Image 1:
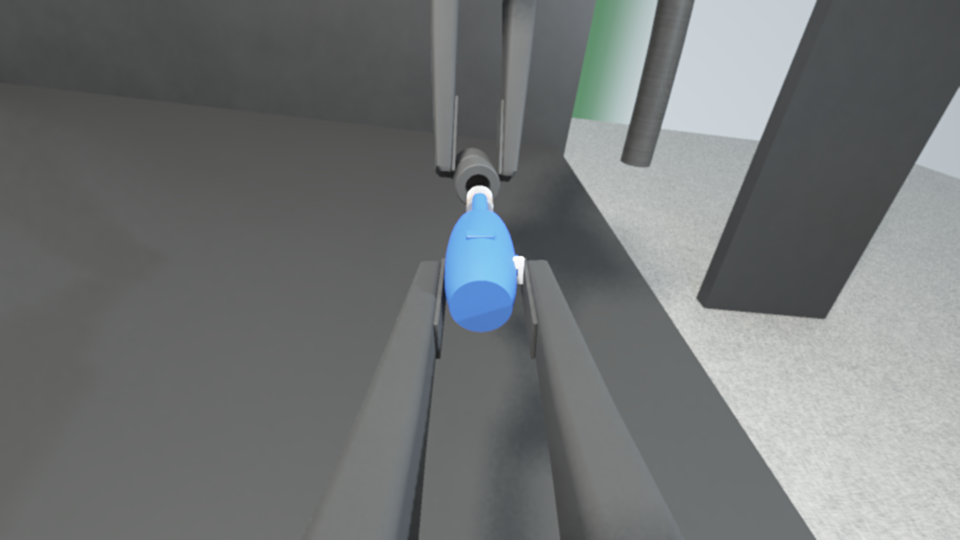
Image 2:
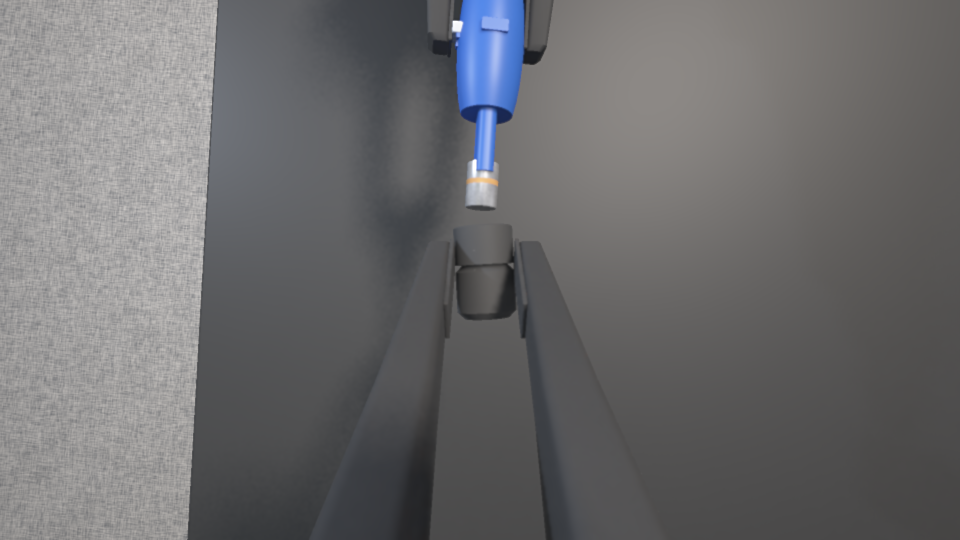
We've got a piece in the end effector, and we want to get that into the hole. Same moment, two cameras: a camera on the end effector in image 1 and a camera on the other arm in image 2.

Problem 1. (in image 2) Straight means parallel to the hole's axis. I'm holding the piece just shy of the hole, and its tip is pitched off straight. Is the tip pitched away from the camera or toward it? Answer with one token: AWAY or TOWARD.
TOWARD
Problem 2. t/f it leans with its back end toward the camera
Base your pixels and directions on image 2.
false
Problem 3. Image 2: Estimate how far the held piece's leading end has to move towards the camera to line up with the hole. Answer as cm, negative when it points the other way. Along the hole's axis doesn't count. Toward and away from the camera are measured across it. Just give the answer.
0.23
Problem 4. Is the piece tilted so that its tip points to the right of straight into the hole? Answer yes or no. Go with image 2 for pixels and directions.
no
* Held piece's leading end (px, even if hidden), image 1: (479, 197)
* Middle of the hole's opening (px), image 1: (478, 186)
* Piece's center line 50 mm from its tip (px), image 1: (480, 269)
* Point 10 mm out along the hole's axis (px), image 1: (481, 195)
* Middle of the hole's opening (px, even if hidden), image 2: (482, 226)
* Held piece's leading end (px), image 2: (480, 208)
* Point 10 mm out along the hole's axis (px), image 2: (480, 191)
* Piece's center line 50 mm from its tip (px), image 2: (491, 38)
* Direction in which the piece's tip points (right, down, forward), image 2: [-0.06, 1.00, -0.06]
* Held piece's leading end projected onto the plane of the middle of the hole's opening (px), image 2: (481, 227)
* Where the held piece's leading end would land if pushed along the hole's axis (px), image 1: (477, 192)
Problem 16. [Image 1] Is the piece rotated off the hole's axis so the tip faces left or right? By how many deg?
Right, 7°
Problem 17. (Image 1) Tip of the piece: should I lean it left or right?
Left.
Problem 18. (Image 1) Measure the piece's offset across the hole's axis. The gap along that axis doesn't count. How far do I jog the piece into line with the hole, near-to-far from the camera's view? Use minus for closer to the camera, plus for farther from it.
-2.1 mm
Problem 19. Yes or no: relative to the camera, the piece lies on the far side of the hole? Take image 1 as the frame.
Yes
